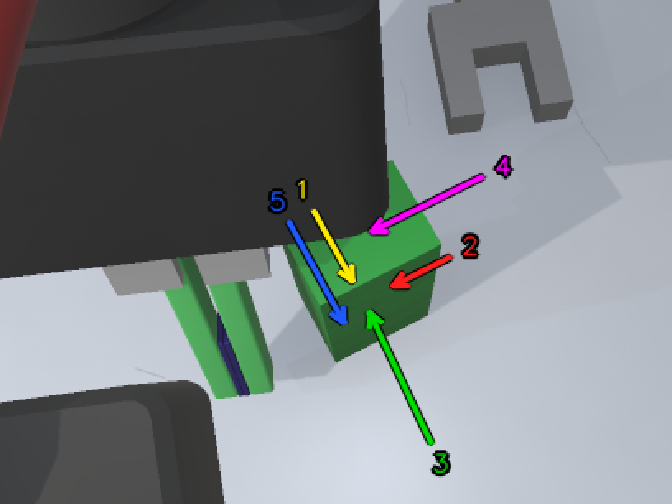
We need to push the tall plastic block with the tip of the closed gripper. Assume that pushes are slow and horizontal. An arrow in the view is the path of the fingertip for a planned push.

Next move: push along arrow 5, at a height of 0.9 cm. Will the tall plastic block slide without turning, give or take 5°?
No
